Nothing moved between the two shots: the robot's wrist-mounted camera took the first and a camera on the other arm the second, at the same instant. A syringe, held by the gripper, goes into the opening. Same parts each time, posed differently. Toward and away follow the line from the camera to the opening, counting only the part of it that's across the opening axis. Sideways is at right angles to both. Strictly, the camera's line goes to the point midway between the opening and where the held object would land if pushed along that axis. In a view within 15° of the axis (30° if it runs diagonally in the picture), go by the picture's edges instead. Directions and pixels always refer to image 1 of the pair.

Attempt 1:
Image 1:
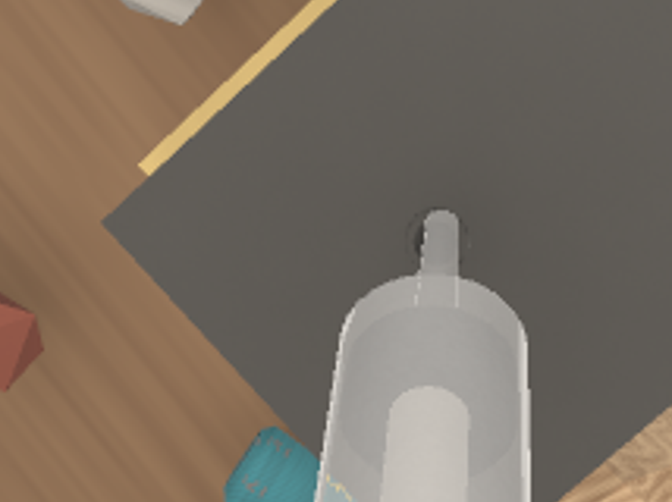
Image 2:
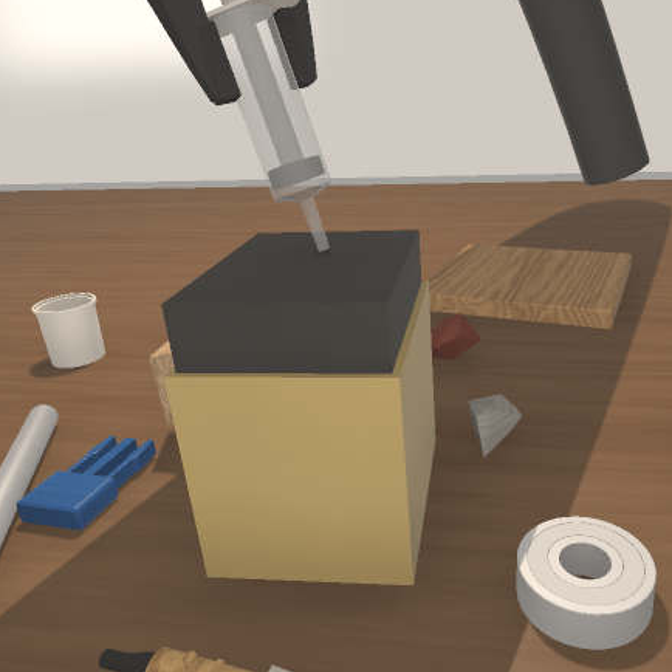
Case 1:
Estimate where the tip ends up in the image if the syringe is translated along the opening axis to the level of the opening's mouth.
[443, 219]

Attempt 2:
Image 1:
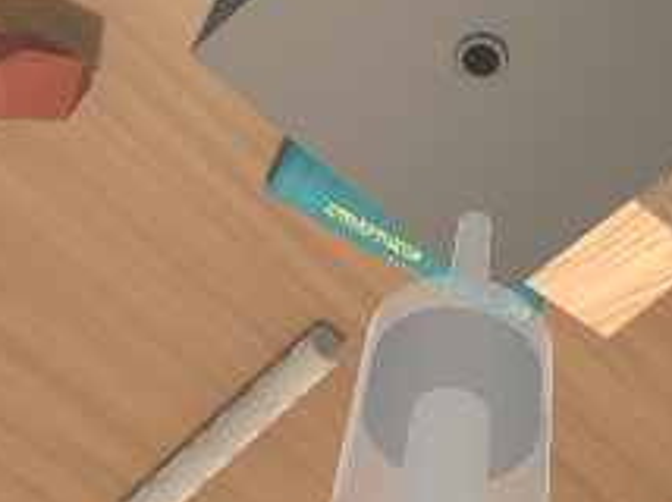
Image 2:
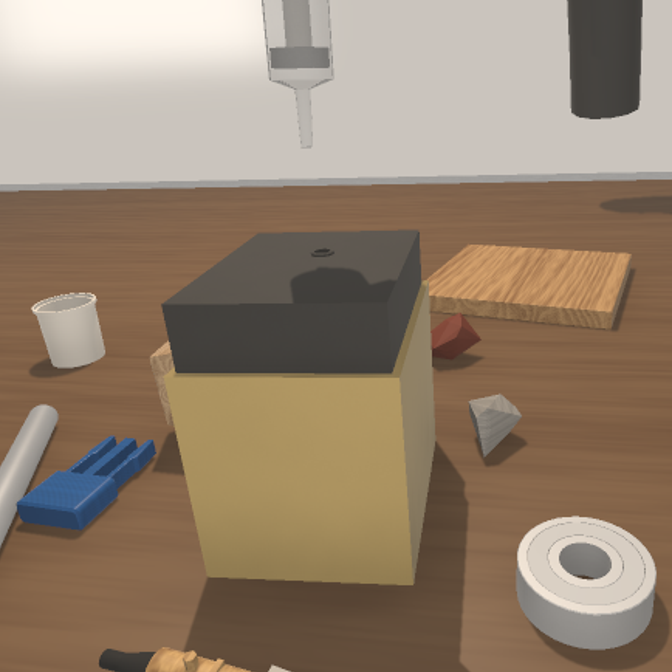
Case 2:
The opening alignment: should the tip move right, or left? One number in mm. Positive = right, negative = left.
-1
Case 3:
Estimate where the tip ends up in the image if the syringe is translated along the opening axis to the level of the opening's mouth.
[485, 68]

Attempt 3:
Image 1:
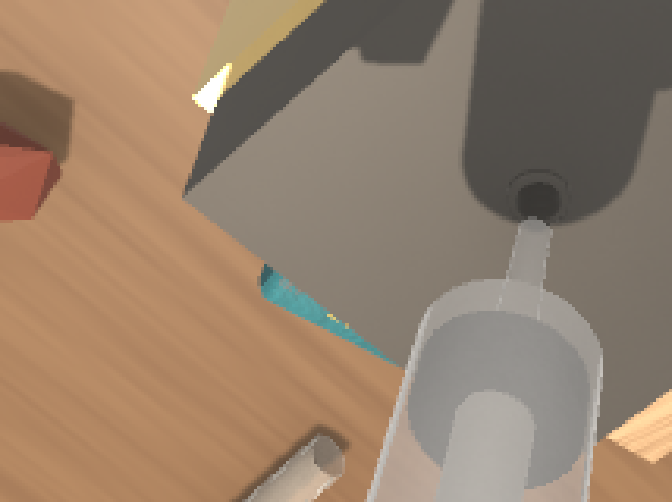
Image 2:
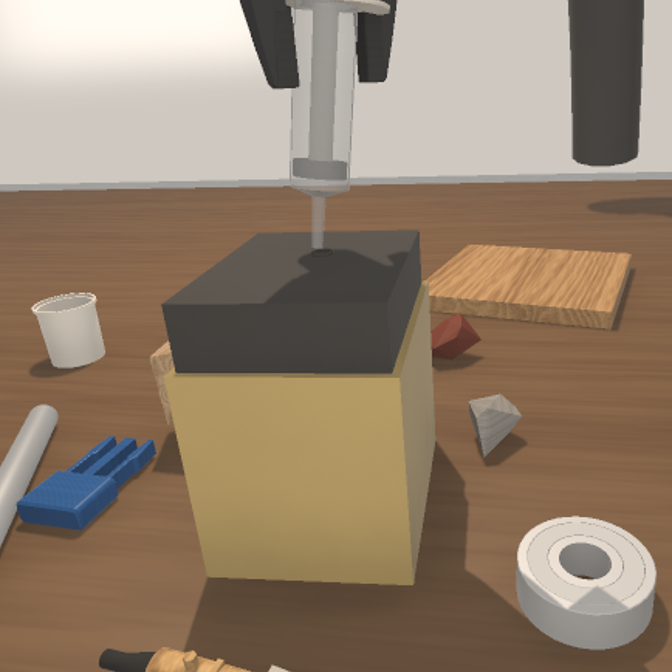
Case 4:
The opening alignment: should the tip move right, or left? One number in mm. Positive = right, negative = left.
+1
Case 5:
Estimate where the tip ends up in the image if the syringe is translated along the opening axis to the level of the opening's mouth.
[534, 228]

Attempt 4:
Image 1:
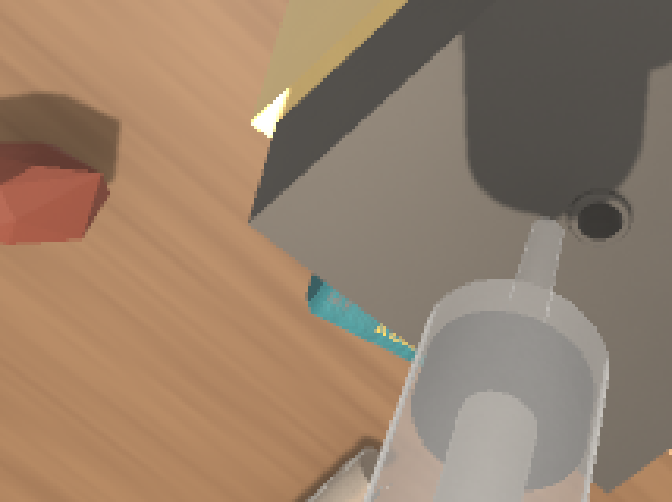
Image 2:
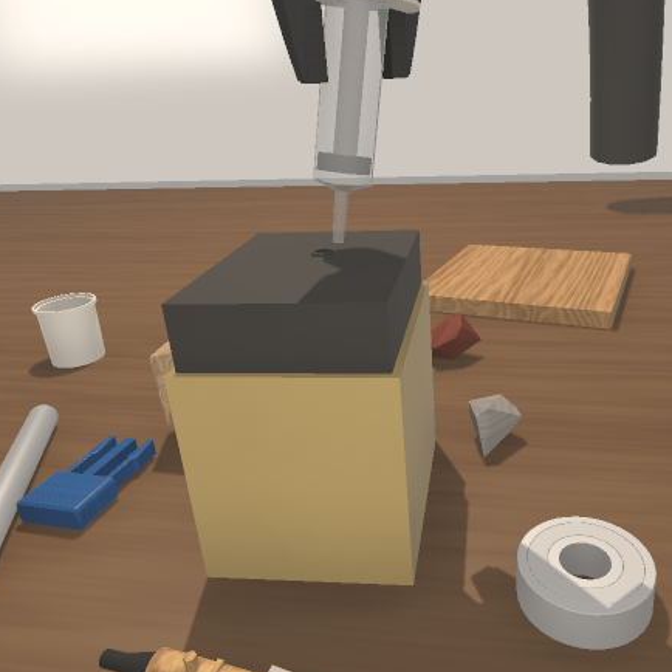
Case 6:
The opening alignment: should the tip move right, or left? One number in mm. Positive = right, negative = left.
+7
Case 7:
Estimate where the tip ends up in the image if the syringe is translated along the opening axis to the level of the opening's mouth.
[547, 221]

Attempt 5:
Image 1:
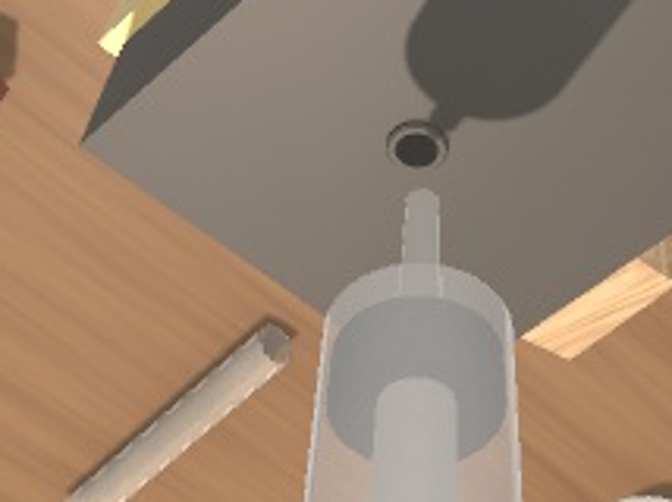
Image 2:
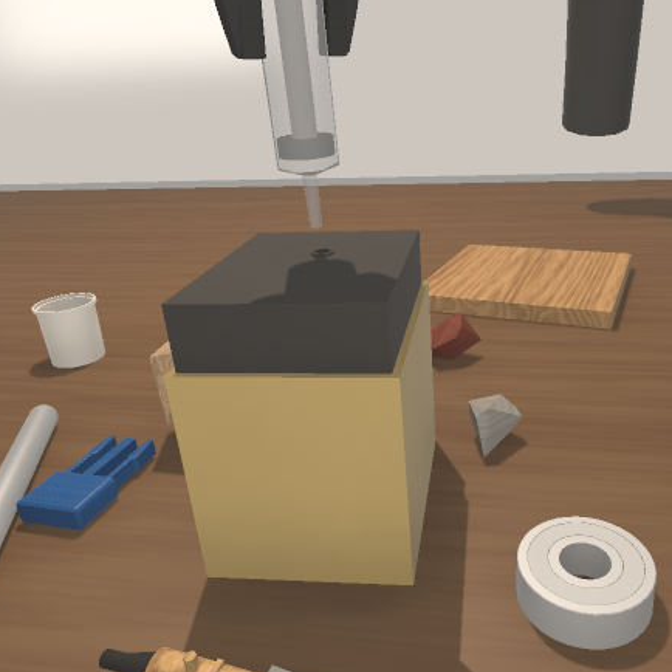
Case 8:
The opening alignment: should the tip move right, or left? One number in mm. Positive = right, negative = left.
-1
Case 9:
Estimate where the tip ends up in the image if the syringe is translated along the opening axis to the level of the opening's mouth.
[426, 151]
